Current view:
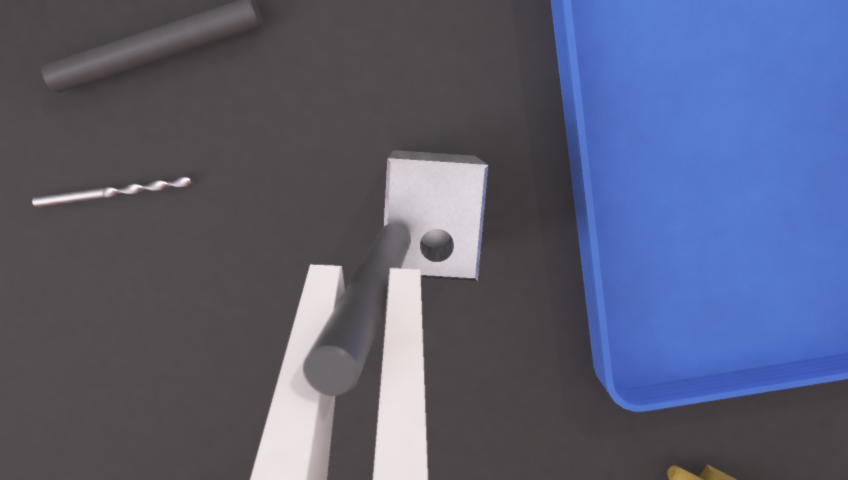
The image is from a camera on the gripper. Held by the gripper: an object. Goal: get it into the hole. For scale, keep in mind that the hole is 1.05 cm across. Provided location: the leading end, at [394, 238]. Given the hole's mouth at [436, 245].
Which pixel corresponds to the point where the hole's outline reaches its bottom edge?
[436, 262]

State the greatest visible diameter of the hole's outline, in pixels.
34

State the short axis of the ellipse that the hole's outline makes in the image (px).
33

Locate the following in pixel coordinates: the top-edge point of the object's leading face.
[394, 224]

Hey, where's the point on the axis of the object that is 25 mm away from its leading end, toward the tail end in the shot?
[380, 267]

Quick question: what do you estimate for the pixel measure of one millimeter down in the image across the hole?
3.2

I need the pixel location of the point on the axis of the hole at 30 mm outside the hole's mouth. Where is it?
[440, 271]

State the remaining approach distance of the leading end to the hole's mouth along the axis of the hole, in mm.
Hard to tell from nearly end-on: about 0 to 17 mm. A look from the side would help.

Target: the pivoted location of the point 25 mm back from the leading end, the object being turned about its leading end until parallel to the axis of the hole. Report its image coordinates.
[390, 258]

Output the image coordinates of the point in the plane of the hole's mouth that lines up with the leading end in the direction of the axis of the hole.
[395, 236]

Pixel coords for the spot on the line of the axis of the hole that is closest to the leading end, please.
[437, 247]

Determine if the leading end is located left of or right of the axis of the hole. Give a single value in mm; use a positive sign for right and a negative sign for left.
-12.8

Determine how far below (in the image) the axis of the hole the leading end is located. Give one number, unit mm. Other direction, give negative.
-2.8

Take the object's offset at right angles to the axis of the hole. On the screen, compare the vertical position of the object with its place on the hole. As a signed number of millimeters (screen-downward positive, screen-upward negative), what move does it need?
+2.8 mm

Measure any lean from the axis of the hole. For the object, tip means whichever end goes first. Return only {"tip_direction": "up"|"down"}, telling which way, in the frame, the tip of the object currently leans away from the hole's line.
{"tip_direction": "up"}

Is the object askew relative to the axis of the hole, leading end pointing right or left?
Right
